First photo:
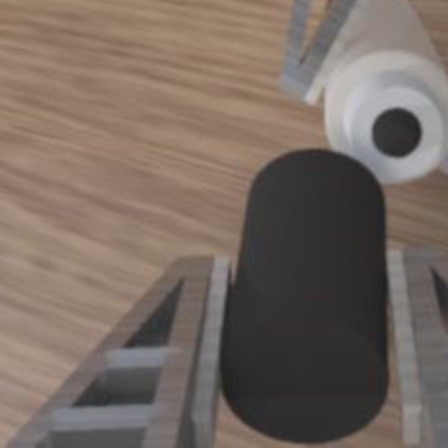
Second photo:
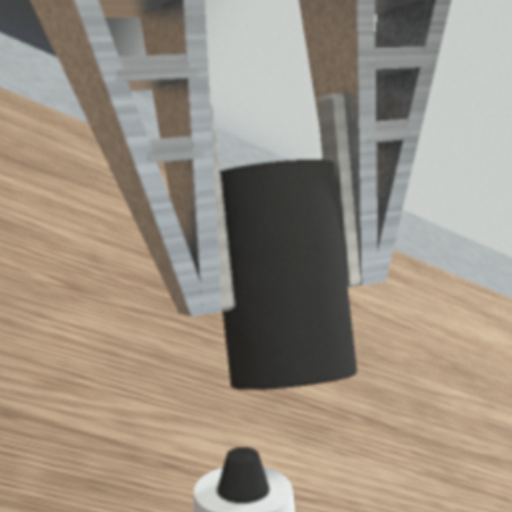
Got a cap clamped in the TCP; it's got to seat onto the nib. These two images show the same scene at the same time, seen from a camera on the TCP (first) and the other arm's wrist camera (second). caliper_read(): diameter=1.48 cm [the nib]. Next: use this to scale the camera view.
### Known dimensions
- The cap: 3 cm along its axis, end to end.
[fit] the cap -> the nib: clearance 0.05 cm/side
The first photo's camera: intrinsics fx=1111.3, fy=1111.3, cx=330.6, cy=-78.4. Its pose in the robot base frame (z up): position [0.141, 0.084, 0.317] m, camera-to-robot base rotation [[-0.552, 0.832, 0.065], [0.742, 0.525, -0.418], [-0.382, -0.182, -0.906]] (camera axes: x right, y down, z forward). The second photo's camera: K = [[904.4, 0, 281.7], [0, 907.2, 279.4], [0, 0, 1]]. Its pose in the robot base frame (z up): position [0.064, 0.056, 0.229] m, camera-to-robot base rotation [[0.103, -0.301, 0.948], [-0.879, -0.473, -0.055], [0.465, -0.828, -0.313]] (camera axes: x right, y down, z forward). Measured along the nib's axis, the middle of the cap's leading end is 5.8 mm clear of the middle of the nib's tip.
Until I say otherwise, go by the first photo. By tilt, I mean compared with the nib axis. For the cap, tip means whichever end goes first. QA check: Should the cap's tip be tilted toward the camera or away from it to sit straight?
The tip should be tilted 19° away from the camera.
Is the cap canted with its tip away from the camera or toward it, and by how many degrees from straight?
Tip toward the camera, 19°
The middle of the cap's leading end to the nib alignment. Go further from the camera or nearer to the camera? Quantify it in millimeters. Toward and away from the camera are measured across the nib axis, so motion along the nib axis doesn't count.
5 mm nearer
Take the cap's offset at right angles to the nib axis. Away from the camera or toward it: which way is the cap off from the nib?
away
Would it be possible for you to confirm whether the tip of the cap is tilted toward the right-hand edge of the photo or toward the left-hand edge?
It is tilted toward the right-hand edge.
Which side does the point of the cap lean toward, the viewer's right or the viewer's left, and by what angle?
The viewer's right, 4°
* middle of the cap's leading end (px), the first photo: [316, 204]
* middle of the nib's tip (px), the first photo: [399, 143]
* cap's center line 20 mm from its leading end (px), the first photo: [308, 313]
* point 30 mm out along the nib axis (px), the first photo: [417, 219]
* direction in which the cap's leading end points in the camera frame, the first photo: [0.03, -0.40, 0.91]
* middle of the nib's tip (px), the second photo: [242, 454]
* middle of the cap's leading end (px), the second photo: [294, 380]
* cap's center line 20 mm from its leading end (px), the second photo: [278, 241]
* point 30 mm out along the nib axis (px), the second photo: [240, 236]
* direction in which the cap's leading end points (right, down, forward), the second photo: [0.11, 0.99, -0.01]
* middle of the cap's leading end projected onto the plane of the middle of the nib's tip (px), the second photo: [293, 417]
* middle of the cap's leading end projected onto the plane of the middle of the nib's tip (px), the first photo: [316, 190]
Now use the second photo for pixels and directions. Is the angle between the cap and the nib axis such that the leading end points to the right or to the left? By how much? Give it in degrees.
6° right
